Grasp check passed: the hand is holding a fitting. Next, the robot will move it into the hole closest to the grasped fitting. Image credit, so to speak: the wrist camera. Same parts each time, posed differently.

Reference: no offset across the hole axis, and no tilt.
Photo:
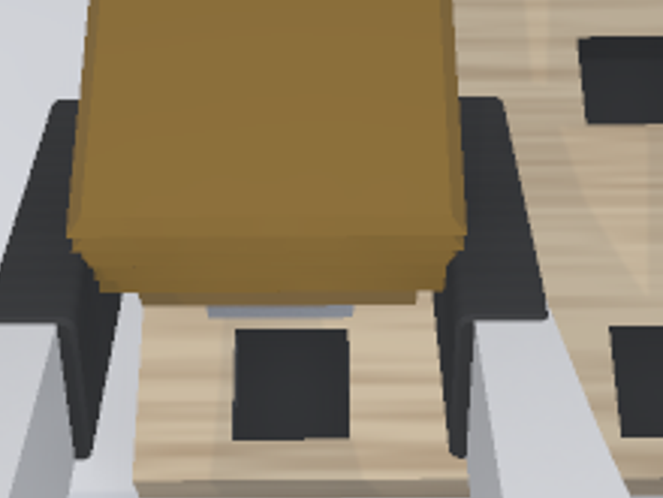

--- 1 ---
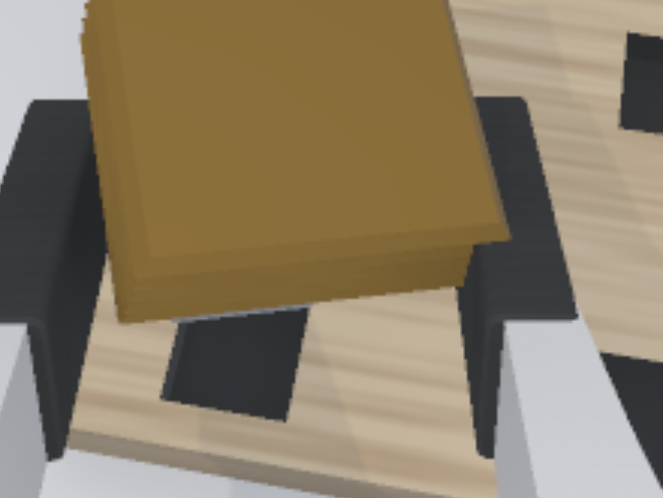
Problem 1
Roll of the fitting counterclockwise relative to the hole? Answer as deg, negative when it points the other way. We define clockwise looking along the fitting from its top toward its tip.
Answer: 22
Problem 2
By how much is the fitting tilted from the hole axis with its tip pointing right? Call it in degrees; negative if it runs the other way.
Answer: -13
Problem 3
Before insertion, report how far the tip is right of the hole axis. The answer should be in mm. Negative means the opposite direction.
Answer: 1.1
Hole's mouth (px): (236, 350)
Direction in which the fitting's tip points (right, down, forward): [-0.23, 0.44, 0.87]

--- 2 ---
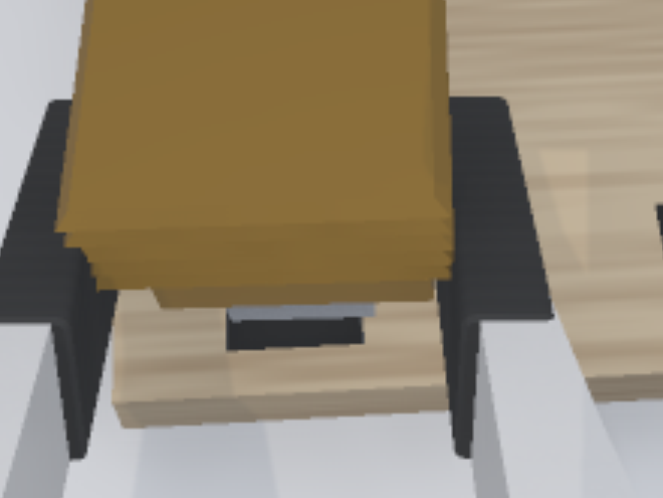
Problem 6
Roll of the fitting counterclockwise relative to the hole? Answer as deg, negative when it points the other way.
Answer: -4
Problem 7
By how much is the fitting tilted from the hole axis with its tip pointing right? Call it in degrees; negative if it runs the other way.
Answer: 6
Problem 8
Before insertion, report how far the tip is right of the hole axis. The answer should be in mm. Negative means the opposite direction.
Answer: 1.8
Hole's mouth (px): (292, 283)
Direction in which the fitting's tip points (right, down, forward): [0.10, 0.52, 0.85]

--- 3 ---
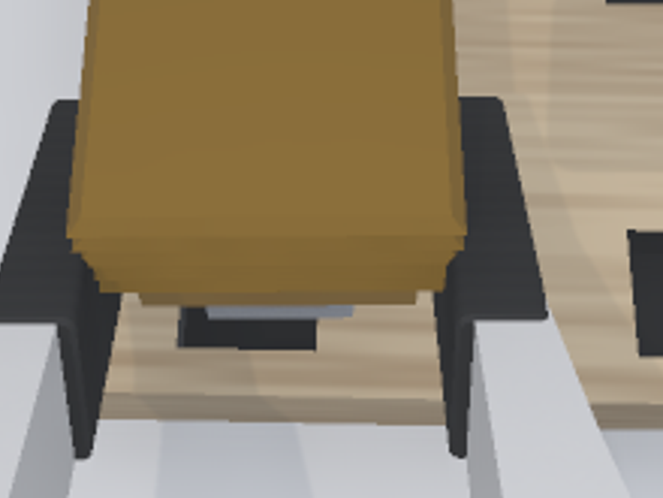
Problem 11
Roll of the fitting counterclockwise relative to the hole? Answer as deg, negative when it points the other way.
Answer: 2
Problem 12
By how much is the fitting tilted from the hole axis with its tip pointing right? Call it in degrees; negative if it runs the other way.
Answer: 0
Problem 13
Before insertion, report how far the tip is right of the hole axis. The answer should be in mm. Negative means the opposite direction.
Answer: 4.3
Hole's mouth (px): (249, 284)
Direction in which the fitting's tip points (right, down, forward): [0.00, 0.50, 0.87]

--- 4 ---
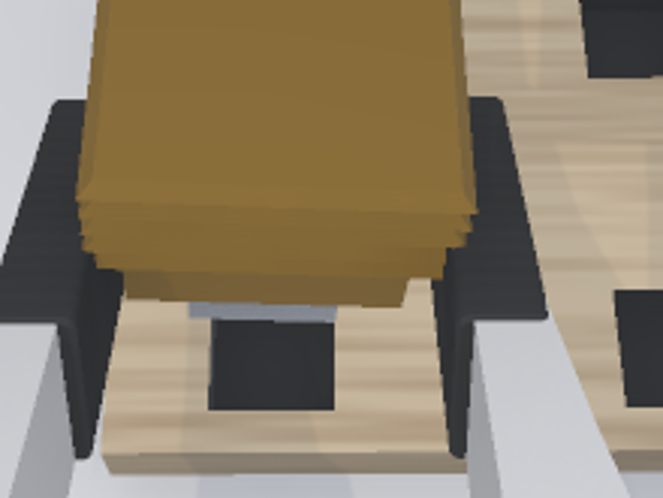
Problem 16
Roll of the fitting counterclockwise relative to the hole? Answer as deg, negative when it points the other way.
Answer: 0
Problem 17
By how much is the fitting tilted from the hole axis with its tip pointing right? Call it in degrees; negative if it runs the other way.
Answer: -5
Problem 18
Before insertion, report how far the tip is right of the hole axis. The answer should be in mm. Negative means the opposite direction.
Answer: 0.0
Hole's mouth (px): (272, 349)
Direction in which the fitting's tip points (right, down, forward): [-0.08, 0.56, 0.83]

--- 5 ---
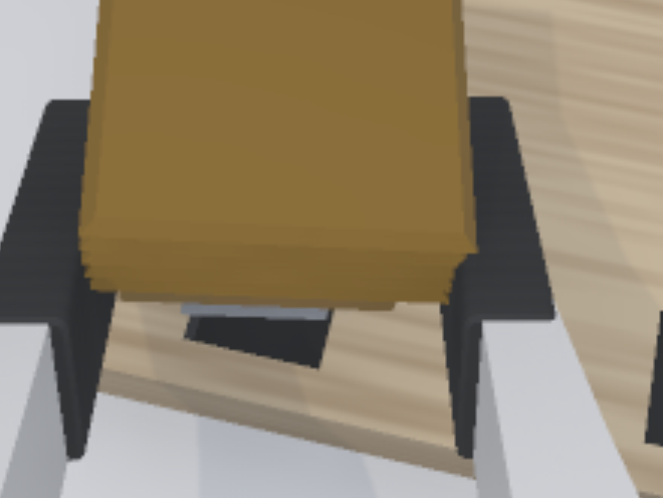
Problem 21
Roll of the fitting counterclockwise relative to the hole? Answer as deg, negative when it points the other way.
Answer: 14
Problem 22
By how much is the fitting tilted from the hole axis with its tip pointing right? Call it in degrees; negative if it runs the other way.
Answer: -7
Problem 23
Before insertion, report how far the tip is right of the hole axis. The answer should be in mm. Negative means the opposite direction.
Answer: -1.2
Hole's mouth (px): (268, 290)
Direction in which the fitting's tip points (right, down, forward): [-0.12, 0.47, 0.87]

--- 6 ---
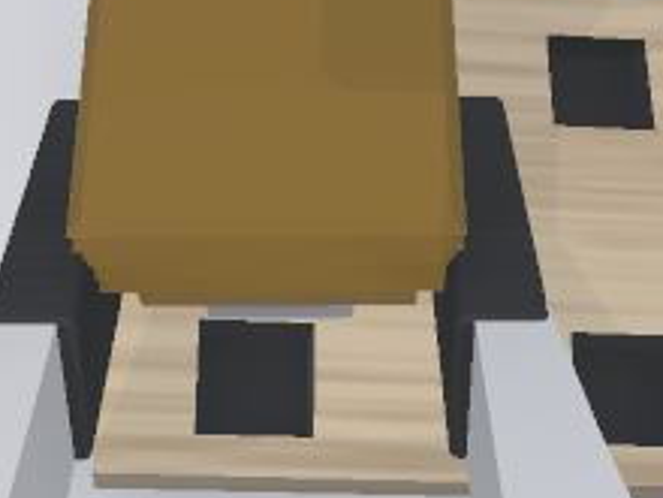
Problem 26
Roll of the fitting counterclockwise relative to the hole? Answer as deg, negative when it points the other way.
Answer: 0
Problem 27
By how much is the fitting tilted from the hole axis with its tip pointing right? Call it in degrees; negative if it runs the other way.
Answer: 7
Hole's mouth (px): (255, 377)
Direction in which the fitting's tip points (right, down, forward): [0.00, 0.50, 0.87]
